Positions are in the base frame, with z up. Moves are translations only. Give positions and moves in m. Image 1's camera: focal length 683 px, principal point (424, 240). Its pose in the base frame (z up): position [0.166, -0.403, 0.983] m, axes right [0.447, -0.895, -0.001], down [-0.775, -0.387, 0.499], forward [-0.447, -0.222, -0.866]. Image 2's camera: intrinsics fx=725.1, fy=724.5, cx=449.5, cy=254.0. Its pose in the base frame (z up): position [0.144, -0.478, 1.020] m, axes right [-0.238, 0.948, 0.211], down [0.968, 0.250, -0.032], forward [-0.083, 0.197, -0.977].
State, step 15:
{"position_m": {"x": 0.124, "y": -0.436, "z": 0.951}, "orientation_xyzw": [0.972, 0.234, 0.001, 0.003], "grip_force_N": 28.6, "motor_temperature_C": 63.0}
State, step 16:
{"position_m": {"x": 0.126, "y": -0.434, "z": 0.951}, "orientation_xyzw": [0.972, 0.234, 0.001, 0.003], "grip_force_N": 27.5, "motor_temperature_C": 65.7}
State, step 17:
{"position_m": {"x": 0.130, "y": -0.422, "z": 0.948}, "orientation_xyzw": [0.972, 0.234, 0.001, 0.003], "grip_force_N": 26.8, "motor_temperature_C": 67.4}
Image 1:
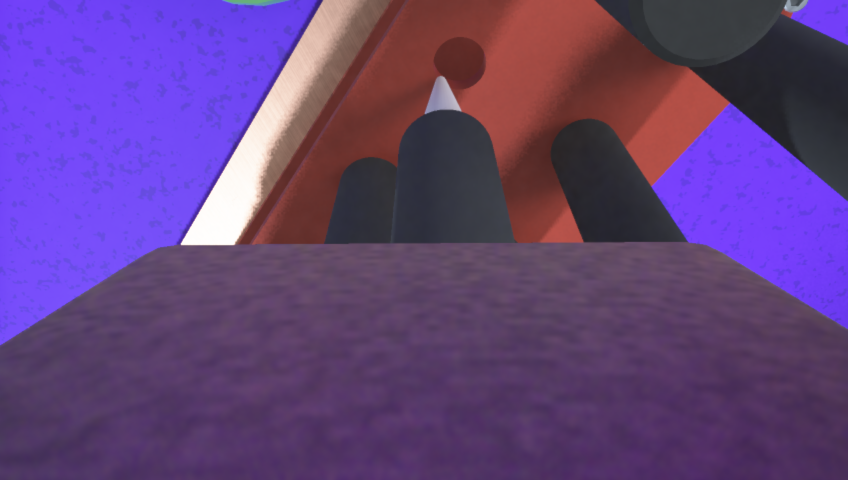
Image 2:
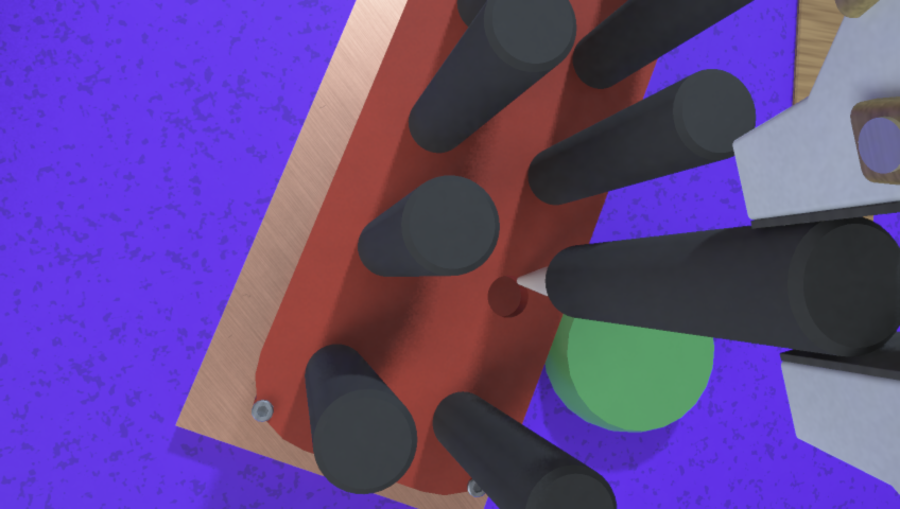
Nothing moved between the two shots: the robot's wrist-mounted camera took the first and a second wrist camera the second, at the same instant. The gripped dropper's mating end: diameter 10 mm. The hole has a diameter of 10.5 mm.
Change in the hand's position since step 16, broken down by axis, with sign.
{"x": 0.004, "y": 0.012, "z": -0.003}

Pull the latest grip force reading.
26.8 N

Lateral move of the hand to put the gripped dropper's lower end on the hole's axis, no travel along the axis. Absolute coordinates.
{"x": 0.135, "y": -0.424, "z": 0.948}
